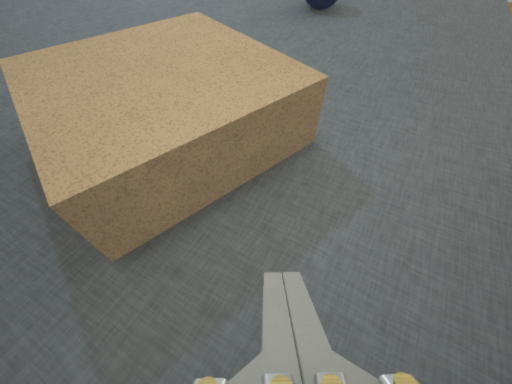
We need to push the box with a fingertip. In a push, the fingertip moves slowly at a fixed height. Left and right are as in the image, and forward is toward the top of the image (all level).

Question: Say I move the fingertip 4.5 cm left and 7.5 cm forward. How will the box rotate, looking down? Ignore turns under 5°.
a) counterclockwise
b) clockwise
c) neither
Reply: c

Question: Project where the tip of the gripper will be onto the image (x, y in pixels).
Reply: (193, 152)

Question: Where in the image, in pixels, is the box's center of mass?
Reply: (166, 103)

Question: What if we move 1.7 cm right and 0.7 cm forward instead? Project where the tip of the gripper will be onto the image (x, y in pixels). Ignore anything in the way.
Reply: (322, 268)
